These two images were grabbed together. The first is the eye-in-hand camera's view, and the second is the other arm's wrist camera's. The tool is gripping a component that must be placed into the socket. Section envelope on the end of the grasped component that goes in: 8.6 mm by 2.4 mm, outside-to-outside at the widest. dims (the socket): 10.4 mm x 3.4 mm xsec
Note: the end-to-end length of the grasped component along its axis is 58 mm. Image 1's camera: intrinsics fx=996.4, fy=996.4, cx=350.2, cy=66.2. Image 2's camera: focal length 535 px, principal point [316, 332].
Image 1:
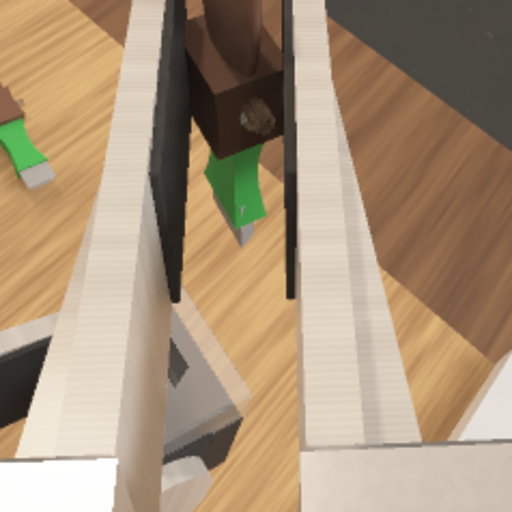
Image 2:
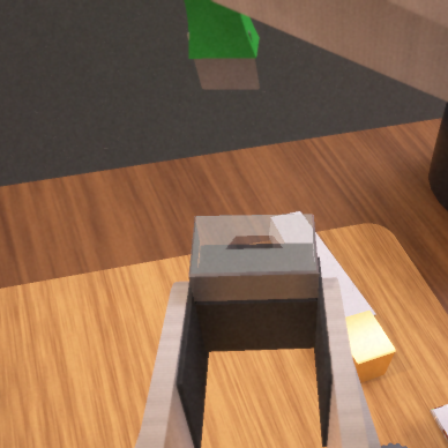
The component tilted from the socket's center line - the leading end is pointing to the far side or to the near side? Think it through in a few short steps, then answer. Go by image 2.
If it were straight, the component would be seen about 62° from end-on
It's seen about 52° from end-on
Its tail end leans 62 - 52 = 10° to the near side, so its leading end points to the far side
Final answer: far side

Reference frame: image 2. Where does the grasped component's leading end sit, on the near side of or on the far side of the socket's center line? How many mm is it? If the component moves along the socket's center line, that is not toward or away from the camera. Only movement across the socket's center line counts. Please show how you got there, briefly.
Image 2: leading end at [232, 84], socket at [254, 242]
Image 1: leading end at [235, 221], socket at [167, 353]
Let g be the gap along the axis, d the offset away from image 2's camera, and s the offset to the right in image 2
s ≈ -1.3 mm
In image 2 it looks 23.4 mm out along the axis: 0.72 g + 0.69 d + 0.01 s = 23.4
In image 1 it looks 3.9 mm across the axis (right is positive): 0.67 d + 0.74 s = 3.9
Solving: g = 25.6 mm, d = 7.3 mm
Final answer: far side, 7.3 mm

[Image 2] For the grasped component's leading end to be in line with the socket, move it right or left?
right

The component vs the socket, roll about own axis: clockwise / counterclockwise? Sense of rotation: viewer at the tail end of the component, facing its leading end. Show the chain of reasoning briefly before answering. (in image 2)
Across its leading end, its midline runs from [204, 84] to [259, 83]
Matched to the socket, that would run from [204, 86] to [259, 81]
So it's rolled about 6° clockwise
Final answer: clockwise
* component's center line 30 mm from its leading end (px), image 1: [231, 61]
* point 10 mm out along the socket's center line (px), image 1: [177, 316]
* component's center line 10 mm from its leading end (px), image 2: [218, 19]
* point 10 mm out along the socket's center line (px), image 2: [250, 197]
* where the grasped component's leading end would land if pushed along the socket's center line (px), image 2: [244, 216]
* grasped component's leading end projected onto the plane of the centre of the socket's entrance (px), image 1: [203, 322]
